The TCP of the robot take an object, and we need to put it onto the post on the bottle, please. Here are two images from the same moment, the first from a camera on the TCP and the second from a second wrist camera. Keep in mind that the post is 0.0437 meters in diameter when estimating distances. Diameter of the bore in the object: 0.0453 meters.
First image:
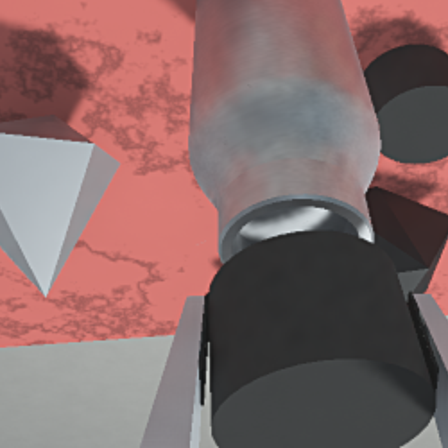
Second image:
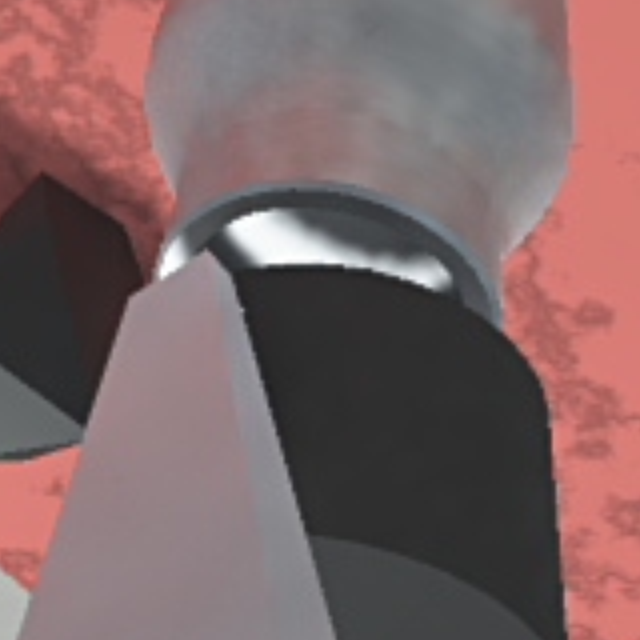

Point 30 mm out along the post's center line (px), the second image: [291, 538]

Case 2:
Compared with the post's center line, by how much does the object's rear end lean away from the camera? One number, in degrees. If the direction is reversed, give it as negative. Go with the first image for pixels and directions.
-1

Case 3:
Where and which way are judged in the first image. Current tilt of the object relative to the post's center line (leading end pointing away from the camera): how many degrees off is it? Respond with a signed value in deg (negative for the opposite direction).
1
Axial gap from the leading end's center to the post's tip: 15.0 mm
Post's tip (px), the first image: [296, 248]

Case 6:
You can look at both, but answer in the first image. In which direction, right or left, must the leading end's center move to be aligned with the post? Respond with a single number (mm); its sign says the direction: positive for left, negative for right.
0.4
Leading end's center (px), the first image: [302, 291]
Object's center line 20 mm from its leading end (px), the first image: [316, 371]
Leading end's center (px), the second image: [331, 410]
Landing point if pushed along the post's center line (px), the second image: [344, 307]
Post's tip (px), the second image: [323, 315]

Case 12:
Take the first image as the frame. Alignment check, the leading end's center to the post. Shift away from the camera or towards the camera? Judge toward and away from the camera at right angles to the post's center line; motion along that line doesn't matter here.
Away
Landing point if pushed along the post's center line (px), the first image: [296, 241]

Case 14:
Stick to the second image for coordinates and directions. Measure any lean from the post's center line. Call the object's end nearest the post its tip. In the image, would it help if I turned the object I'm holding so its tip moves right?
Yes

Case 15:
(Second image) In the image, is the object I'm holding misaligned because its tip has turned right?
No
